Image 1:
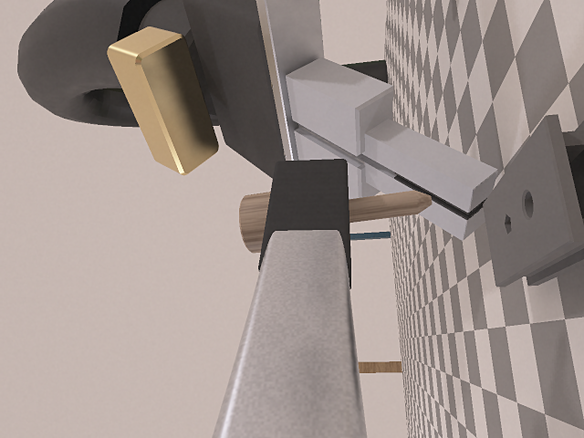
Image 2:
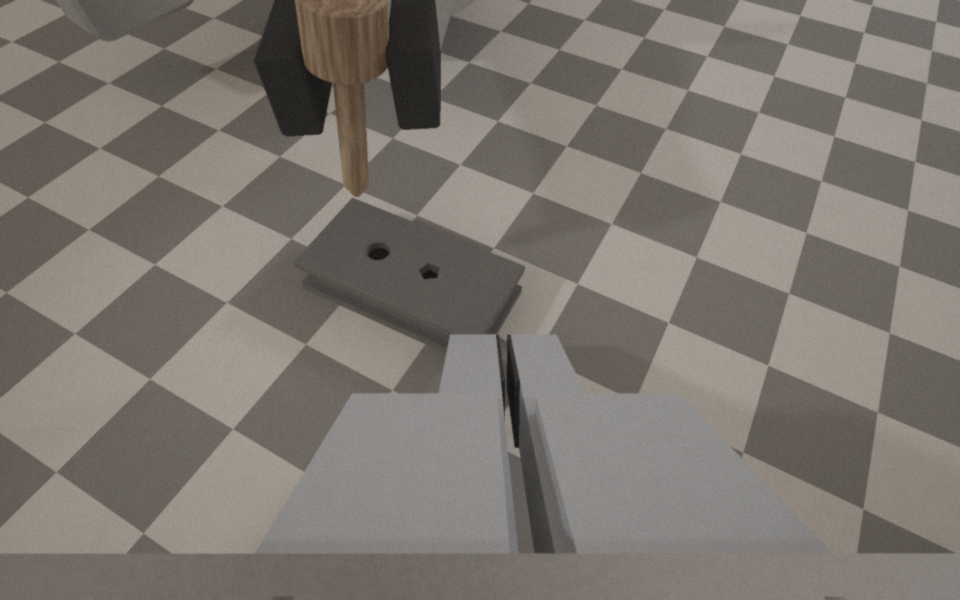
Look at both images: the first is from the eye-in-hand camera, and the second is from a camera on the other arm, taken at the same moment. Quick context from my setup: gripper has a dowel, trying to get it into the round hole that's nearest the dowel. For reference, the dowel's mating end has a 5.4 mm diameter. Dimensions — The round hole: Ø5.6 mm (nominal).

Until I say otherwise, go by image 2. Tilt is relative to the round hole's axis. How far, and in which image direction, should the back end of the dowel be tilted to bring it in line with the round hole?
5° to the left
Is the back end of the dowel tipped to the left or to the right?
right
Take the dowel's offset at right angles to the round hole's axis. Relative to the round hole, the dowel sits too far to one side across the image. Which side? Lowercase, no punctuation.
left
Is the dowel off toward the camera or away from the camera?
toward the camera
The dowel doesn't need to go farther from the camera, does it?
Yes, it does.
